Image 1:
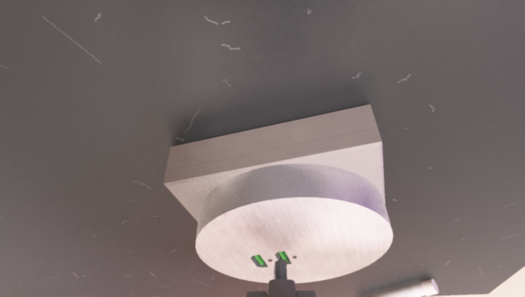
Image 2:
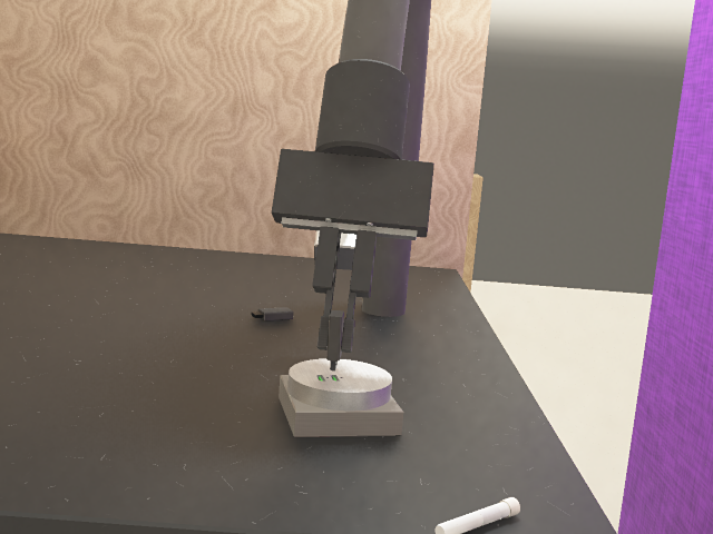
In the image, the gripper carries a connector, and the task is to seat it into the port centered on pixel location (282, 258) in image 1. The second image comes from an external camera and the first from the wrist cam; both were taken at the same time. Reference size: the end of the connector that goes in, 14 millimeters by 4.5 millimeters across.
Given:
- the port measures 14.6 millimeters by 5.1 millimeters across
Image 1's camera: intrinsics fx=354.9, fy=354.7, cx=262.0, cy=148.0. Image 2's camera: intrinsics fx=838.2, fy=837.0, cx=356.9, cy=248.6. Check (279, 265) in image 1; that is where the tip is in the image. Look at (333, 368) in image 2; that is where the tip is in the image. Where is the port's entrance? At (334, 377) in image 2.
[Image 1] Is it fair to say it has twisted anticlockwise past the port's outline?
No
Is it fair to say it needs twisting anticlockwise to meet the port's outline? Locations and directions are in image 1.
Yes
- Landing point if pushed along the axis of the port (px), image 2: (332, 375)
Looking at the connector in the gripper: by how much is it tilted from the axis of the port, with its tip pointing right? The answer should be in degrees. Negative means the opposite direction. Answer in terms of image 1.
1
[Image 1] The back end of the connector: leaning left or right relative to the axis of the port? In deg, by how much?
Left, 1°
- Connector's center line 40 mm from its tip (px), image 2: (336, 319)
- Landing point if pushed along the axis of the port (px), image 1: (278, 252)
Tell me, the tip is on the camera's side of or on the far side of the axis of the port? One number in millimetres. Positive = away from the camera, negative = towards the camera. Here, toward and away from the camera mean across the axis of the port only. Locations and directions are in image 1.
-6.4
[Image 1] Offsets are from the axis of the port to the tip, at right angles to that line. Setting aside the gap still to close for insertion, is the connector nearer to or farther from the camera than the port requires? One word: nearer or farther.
nearer
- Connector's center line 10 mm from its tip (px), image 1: (280, 289)
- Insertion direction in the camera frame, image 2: [-0.08, 0.98, 0.17]
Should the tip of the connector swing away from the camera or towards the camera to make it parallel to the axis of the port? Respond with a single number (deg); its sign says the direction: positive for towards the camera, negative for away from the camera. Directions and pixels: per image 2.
1
